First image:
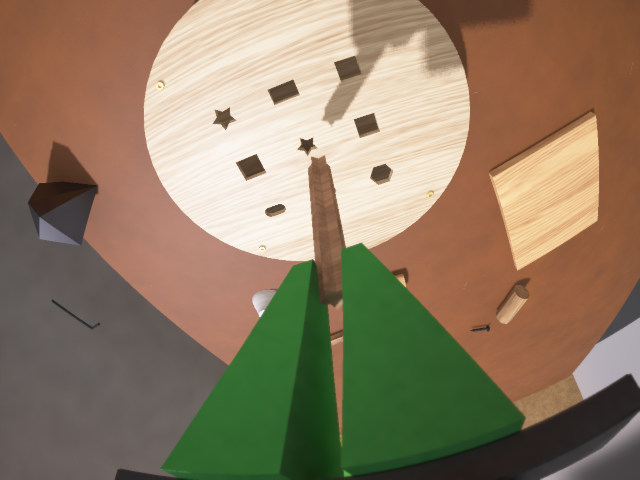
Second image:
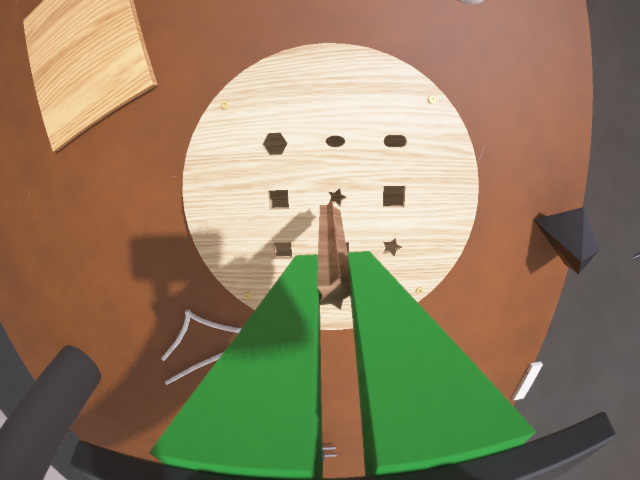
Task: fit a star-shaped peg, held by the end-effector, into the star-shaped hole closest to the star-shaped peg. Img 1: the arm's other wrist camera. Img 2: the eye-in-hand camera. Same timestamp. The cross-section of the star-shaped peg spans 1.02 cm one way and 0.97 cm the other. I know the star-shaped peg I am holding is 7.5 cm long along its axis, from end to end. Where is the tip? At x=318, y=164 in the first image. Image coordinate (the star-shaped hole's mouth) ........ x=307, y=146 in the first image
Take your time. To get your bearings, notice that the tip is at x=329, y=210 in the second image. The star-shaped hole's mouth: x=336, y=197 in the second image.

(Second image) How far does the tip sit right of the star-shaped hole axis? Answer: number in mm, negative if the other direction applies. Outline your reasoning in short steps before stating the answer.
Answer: Tip at x=329, y=210, star-shaped hole at x=336, y=197
Gap along the axis ≈ 23.4 mm
Pushed straight in, it lands at x=328, y=197
Its miss has a component of 8.2 px left
Scale that way ≈ 1.81 px/mm
Offset = 8.2 / 1.81 = 4.5 mm
=> -4.5
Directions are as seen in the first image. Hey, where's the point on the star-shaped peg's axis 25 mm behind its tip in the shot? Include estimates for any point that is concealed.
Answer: x=322, y=194
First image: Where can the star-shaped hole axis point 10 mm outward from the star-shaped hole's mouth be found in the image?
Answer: x=308, y=154
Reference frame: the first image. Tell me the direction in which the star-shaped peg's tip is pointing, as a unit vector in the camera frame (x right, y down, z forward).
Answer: [-0.07, -0.66, 0.74]
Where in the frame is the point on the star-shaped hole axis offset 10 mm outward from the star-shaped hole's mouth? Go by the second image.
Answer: x=337, y=202
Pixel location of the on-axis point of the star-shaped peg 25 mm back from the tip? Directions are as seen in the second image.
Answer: x=330, y=228
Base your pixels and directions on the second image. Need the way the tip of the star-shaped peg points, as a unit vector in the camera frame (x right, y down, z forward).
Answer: [0.01, -0.38, 0.92]
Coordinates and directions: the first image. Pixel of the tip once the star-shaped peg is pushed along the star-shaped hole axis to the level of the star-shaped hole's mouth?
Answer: x=315, y=143
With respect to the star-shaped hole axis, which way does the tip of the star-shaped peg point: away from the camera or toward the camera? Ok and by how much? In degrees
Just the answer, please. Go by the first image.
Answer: 0 deg
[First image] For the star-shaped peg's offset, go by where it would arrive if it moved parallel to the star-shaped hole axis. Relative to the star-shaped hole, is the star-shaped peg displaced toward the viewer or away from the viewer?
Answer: Toward the viewer
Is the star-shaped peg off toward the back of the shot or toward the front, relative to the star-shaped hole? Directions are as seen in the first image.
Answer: Toward the front
